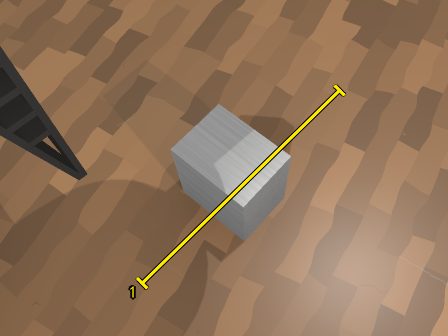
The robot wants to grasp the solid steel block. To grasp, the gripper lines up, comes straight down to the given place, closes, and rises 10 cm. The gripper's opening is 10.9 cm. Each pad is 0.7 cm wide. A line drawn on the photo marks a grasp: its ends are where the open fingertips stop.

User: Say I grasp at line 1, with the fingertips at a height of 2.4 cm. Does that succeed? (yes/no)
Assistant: yes
